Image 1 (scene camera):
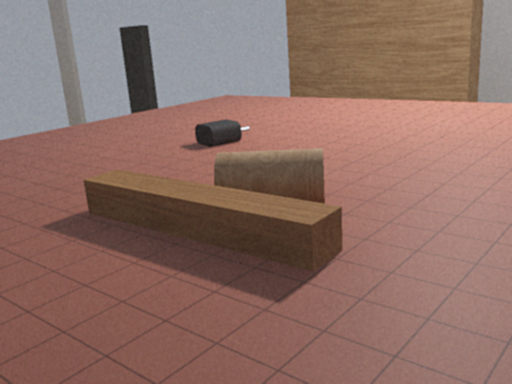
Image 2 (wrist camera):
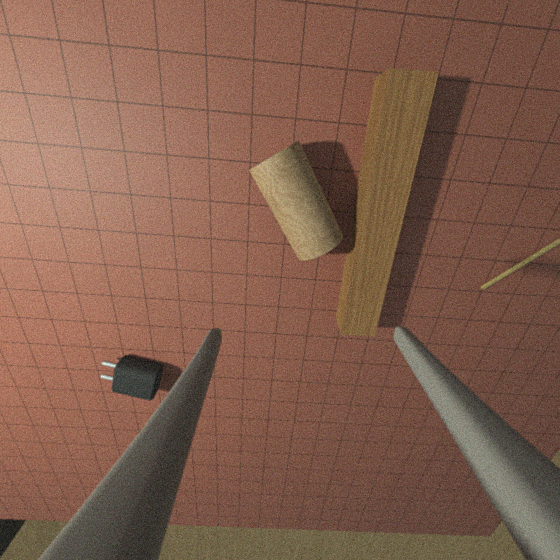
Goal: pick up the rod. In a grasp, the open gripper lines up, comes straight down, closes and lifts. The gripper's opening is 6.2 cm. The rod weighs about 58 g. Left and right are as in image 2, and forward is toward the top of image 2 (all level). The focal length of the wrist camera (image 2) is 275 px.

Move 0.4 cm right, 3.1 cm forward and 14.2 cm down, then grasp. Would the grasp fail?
No.

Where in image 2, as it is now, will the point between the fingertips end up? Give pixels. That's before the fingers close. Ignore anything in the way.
(297, 190)

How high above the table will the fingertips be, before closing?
1.0 cm
